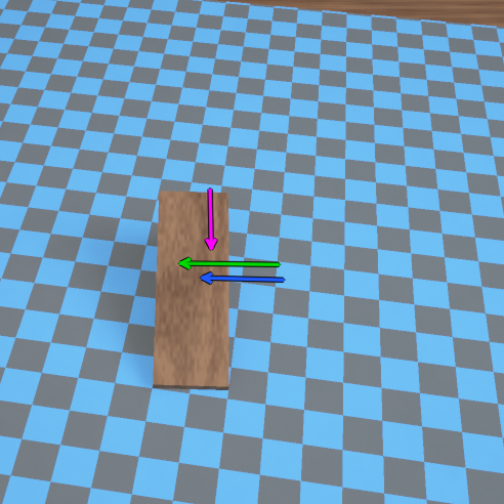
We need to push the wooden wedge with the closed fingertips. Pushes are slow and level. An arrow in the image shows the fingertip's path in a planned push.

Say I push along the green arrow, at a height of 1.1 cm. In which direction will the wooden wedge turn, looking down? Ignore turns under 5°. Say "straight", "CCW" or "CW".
CCW
